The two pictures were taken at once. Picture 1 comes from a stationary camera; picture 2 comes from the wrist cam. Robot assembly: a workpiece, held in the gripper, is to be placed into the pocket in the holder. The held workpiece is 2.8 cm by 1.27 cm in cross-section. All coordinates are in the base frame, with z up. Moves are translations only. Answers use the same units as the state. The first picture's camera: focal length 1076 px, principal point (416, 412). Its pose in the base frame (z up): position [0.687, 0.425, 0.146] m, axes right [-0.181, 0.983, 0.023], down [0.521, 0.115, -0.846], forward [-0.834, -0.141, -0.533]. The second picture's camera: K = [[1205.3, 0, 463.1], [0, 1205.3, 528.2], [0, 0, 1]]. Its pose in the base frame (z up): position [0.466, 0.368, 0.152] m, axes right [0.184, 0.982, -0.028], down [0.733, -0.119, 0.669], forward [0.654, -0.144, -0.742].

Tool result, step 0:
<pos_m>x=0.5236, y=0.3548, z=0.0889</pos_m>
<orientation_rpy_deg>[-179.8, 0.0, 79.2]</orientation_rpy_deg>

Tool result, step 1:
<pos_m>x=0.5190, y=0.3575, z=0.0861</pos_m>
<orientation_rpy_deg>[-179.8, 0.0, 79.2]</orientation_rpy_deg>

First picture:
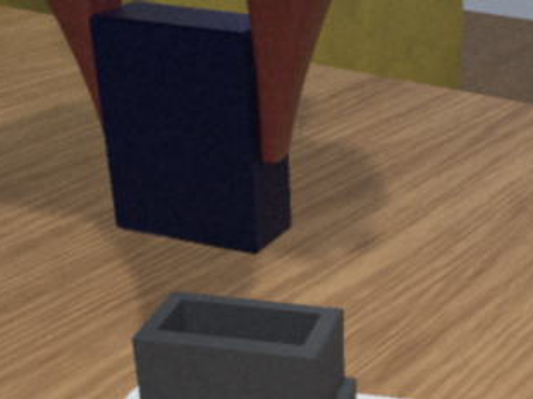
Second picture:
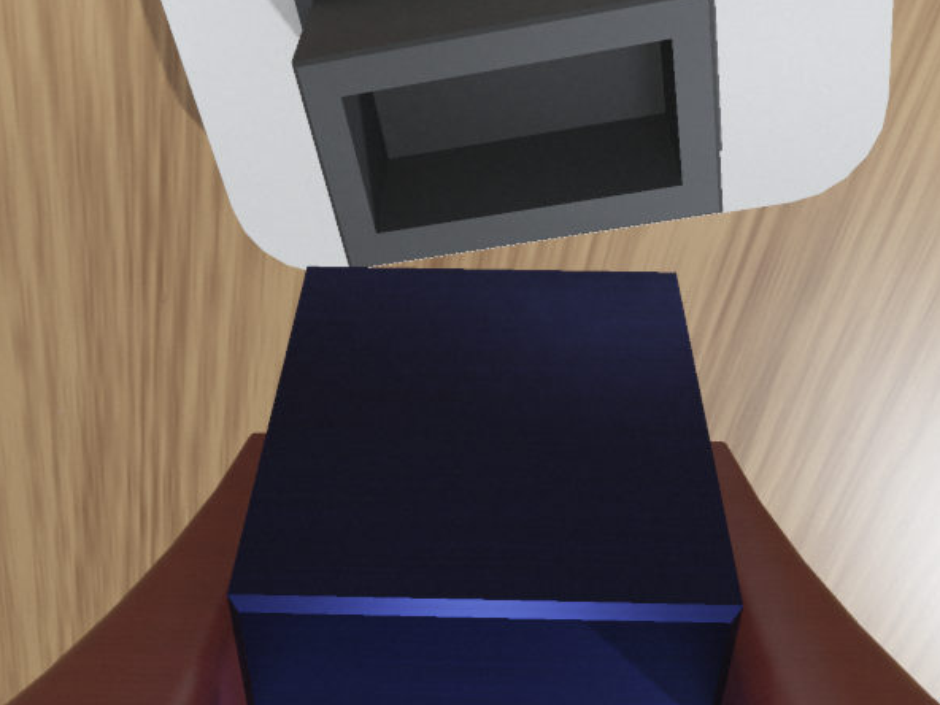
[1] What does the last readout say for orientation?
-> [-179.8, 0.0, 79.2]
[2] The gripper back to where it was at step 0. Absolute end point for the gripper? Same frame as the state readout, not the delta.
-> x=0.5236, y=0.3548, z=0.0889
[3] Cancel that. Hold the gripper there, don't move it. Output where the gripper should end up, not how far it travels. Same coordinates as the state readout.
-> x=0.5190, y=0.3575, z=0.0861
